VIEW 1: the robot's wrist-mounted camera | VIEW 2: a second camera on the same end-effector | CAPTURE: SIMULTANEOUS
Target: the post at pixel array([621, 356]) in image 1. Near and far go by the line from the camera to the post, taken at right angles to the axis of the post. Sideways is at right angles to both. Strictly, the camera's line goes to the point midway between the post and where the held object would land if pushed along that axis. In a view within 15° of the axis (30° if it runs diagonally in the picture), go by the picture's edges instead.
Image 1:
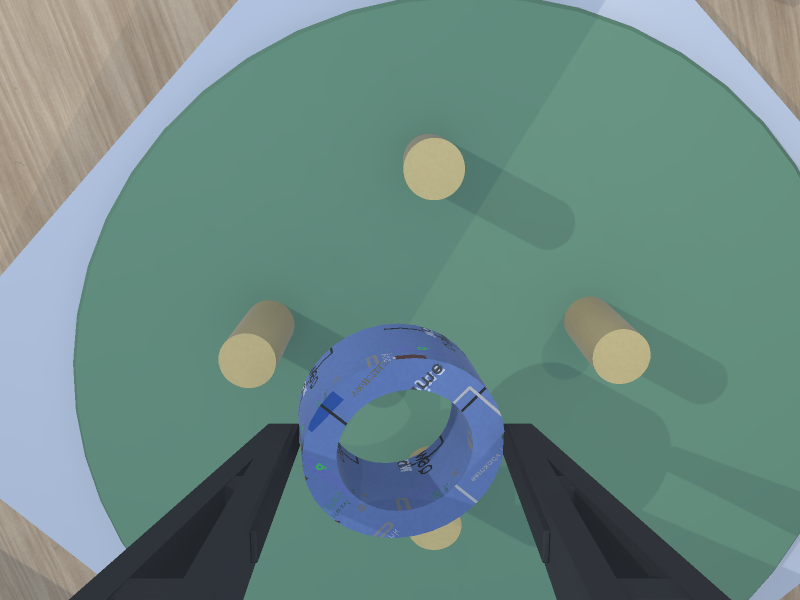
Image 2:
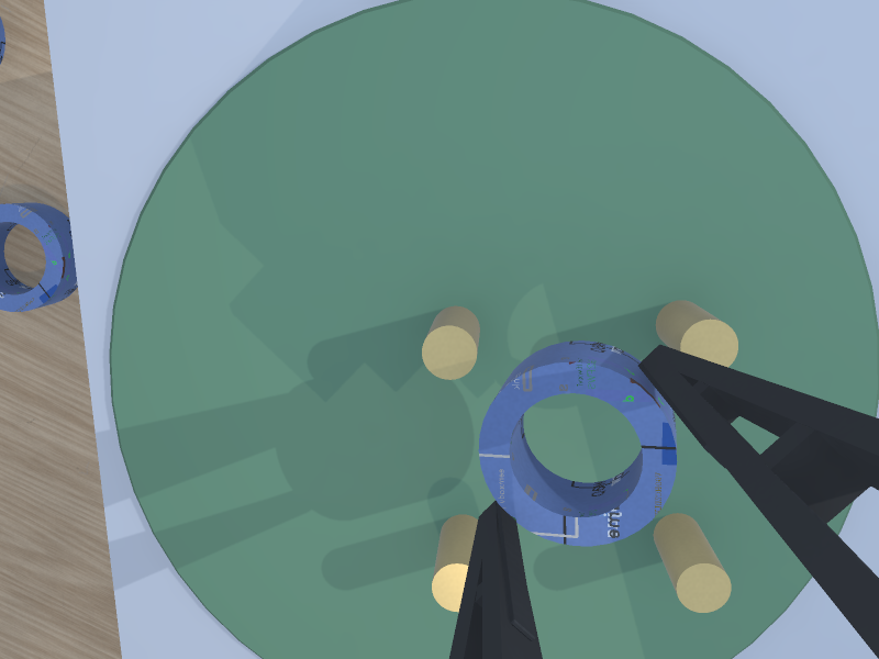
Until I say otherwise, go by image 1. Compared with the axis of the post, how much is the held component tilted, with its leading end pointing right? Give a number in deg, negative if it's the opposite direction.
-7
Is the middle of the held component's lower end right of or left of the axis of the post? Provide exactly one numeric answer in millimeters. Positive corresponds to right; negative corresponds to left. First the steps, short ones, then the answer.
Leading end at [390, 408], post at [621, 356]
Gap along the axis ≈ 5.4 mm
Pushed straight on, it lands at [391, 397]
Its miss has a component of 229.0 px left
Scale that way ≈ 5.46 px/mm
Offset = 229.0 / 5.46 = 41.9 mm
Final answer: -41.9
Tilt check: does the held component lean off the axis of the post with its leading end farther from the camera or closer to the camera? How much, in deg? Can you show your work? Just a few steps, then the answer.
Leading end at [390, 408]
10 mm back along its center line: [400, 437]
If it were straight, that would be at [390, 432]
The difference has a component of 9.0 px farther from the camera
At about 5.66 px/mm, that's 9.0 / 5.66 = 1.6 mm
Its rear end leans asin(1.6 / 10) = 9° that way, so its leading end points closer to the camera
Final answer: Closer, 9 deg
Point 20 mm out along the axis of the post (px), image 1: [659, 398]
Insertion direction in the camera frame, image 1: [0.00, -0.25, 0.97]
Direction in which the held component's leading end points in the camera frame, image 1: [-0.18, -0.34, 0.92]
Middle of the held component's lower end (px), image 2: [583, 426]
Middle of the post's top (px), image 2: [457, 588]
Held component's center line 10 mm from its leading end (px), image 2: [577, 446]
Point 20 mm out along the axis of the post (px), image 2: [452, 644]
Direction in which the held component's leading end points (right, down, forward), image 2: [0.26, -0.23, 0.94]
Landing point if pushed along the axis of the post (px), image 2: [580, 418]
